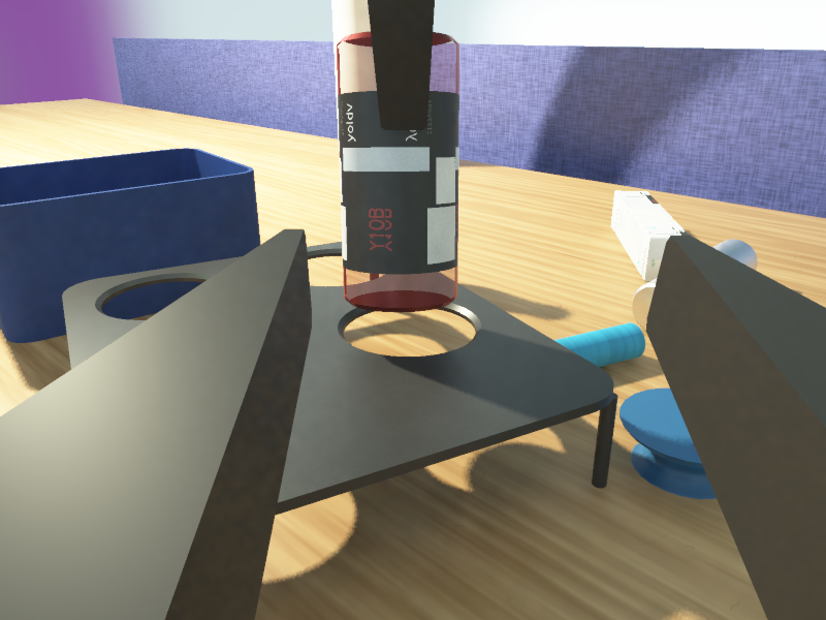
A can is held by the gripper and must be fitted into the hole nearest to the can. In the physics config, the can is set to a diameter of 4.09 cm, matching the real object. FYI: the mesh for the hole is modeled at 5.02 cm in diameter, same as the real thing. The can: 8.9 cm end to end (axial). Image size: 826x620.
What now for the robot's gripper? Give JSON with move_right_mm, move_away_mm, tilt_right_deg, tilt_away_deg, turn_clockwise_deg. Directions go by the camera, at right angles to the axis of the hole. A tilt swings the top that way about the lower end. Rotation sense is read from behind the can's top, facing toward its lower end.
{"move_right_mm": 3.1, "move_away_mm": 6.6, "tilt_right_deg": 0, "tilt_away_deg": -10, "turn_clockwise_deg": 0}

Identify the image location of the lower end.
(400, 300)

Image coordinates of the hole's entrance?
(409, 324)

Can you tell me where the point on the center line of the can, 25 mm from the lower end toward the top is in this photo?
(400, 231)

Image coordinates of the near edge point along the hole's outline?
(410, 354)

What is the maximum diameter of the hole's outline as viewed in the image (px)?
133

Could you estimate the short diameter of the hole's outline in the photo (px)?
54

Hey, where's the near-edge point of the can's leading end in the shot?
(400, 312)

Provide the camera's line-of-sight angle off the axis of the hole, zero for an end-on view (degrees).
66

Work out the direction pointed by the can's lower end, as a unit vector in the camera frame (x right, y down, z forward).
[0.01, 0.97, 0.23]

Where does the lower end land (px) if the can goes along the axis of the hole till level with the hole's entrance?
(401, 331)

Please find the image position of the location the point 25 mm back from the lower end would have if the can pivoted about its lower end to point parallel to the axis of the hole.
(399, 233)

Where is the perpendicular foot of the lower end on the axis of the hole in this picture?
(409, 293)

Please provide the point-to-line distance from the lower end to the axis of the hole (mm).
7.3
